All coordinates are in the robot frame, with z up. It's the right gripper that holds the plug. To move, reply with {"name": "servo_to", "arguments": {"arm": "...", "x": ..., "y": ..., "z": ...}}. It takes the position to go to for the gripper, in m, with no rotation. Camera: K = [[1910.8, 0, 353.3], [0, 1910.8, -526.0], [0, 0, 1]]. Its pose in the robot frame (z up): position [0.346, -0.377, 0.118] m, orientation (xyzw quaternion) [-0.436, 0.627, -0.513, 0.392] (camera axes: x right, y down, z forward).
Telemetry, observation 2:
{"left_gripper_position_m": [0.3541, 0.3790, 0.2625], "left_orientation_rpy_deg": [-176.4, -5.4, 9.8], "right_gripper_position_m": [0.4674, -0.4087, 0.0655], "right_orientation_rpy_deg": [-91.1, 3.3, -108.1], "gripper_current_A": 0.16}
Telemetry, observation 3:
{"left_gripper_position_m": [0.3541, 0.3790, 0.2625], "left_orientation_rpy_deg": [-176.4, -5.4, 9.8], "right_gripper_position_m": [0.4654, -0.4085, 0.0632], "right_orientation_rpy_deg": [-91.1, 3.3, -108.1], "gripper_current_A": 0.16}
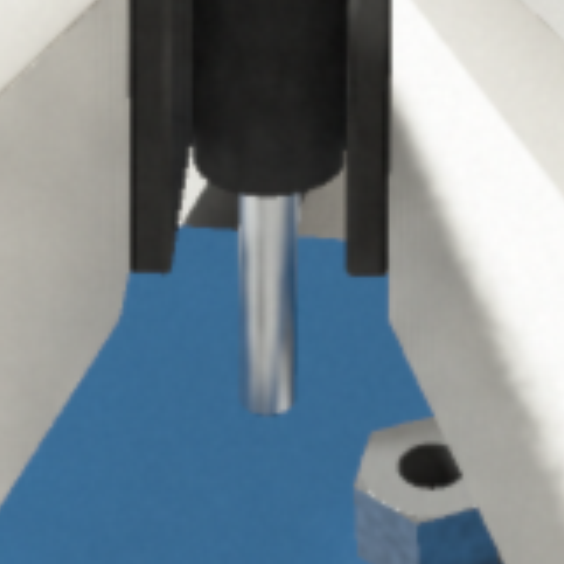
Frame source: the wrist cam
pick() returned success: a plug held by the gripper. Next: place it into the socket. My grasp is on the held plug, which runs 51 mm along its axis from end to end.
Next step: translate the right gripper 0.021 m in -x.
{"name": "servo_to", "arguments": {"arm": "right", "x": 0.4444, "y": -0.4085, "z": 0.0632}}
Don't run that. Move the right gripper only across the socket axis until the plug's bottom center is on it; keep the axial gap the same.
{"name": "servo_to", "arguments": {"arm": "right", "x": 0.4586, "y": -0.4179, "z": 0.0632}}
